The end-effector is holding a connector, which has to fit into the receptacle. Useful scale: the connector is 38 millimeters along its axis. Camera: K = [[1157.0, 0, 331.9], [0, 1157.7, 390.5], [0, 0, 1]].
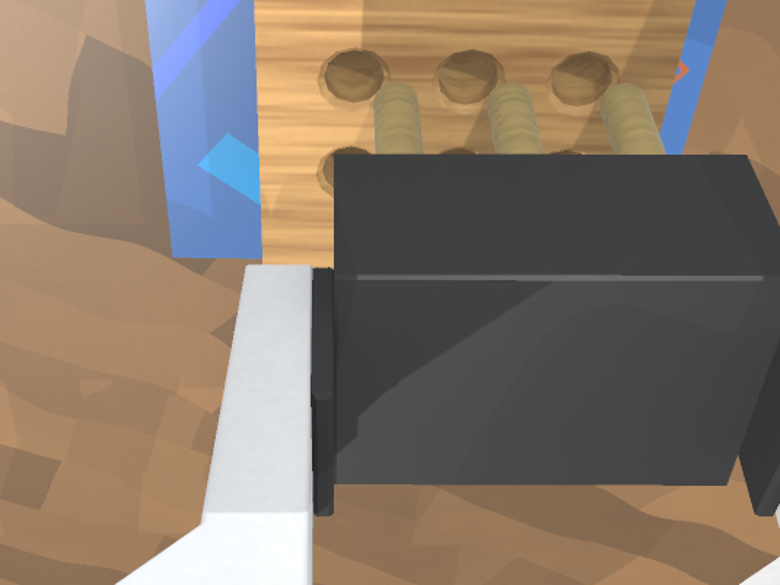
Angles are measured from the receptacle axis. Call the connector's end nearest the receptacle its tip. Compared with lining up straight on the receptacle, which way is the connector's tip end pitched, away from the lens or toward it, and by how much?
Away from the lens, 3.4°
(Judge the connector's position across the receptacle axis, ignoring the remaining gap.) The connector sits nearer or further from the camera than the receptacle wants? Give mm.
Further, 3.1 mm.
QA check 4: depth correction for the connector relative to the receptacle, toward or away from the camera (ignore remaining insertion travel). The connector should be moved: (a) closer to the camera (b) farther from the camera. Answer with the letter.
a
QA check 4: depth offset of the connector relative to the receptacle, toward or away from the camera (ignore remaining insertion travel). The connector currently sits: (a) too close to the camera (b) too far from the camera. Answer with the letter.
b
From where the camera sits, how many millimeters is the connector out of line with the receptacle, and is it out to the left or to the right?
4.0 mm, to the right
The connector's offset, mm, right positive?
4.0 mm
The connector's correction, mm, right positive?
-4.0 mm
